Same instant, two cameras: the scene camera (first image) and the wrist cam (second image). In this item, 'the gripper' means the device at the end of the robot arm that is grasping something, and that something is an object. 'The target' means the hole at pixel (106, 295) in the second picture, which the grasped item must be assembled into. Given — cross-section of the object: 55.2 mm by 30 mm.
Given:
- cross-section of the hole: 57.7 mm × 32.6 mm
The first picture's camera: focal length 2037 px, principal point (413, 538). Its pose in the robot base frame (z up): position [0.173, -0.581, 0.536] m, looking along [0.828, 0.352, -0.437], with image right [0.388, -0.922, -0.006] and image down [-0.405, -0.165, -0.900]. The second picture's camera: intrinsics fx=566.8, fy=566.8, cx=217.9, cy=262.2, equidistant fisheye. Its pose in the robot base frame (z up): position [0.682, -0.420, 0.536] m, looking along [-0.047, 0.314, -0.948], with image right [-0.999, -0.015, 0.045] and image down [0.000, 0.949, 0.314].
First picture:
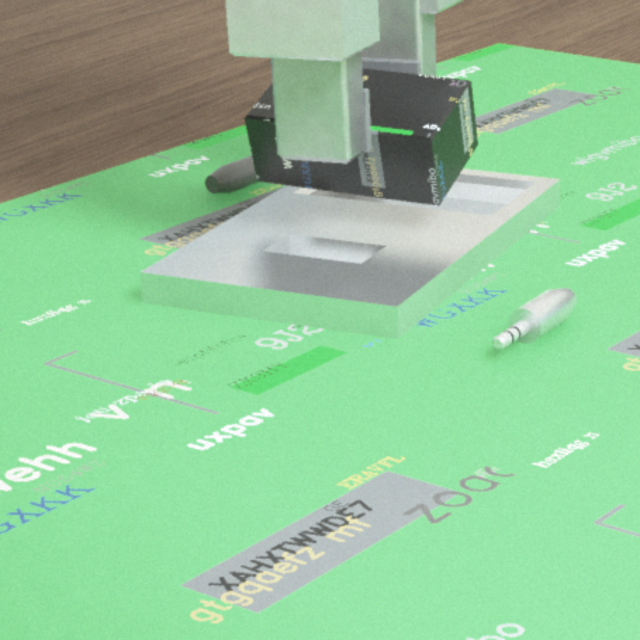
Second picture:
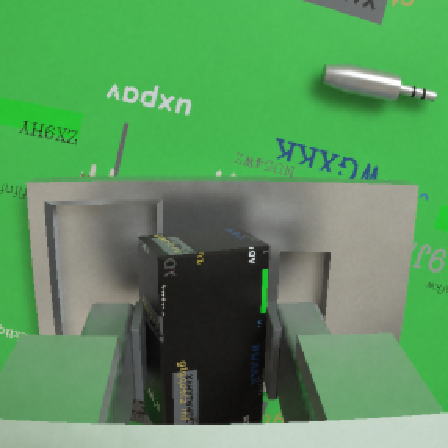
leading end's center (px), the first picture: (367, 165)
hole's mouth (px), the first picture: (415, 187)
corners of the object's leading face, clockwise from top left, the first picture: (301, 126), (475, 148), (438, 206), (260, 182)
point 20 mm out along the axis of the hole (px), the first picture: (415, 119)
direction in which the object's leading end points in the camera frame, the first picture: [0.11, 0.72, 0.69]
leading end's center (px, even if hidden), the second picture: (189, 321)
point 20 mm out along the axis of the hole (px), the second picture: (97, 320)
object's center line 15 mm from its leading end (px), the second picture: (206, 341)
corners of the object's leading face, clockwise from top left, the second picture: (139, 238), (235, 229), (231, 391), (146, 406)
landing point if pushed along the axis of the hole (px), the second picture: (189, 304)
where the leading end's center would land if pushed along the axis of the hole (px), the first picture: (368, 210)

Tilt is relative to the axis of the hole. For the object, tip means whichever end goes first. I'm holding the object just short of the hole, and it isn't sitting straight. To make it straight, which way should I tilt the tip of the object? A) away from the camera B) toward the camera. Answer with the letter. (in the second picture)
B

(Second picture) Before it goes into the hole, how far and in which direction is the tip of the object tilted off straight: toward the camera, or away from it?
5° away from the camera

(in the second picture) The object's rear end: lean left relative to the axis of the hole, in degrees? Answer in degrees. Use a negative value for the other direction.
-18

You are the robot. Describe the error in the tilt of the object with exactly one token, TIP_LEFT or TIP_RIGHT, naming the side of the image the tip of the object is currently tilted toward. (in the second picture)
TIP_LEFT

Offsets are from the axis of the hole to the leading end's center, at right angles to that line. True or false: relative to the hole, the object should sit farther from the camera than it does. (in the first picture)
True

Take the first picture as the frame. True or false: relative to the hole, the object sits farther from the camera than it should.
False
